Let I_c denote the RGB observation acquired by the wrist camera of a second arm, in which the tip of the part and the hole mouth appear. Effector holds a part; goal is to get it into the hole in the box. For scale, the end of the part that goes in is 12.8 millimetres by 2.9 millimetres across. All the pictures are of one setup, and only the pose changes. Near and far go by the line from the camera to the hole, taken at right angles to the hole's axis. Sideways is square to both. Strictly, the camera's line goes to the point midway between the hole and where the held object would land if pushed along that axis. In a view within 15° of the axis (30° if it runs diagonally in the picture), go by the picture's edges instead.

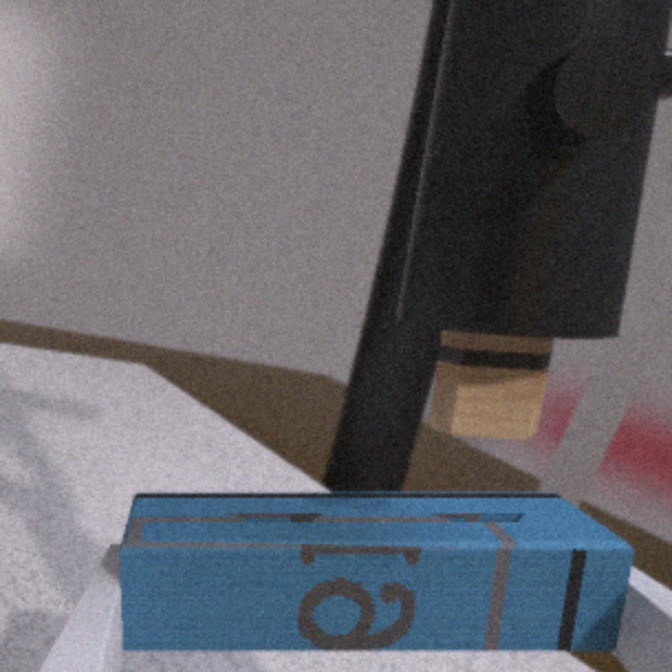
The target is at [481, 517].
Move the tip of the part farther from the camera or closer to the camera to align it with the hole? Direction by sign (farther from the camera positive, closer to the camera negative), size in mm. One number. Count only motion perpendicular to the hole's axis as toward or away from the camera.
14.8
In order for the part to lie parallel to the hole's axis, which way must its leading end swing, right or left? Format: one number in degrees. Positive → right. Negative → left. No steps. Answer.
3
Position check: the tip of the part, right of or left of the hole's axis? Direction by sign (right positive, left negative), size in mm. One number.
-0.8

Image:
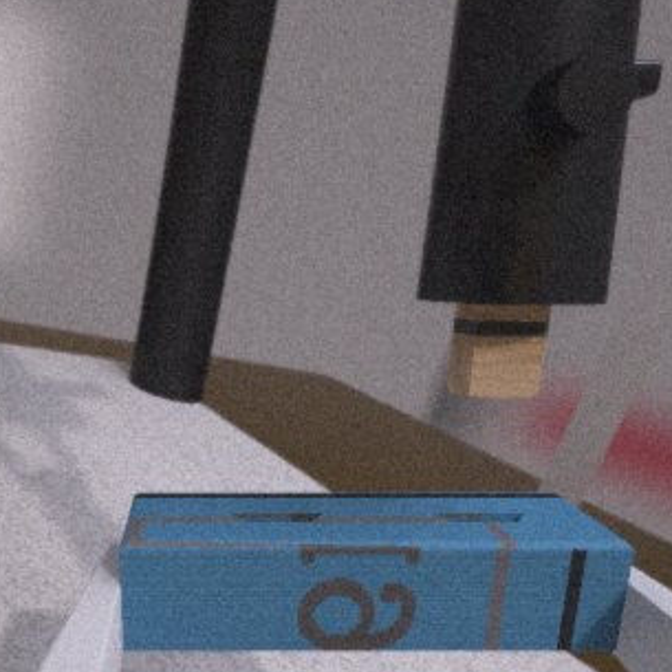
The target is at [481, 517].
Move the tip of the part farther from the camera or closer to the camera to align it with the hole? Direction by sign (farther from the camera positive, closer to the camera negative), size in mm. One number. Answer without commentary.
0.1
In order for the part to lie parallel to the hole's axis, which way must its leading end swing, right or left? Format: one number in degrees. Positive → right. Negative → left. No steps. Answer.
0
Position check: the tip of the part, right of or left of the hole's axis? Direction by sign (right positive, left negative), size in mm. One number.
0.0
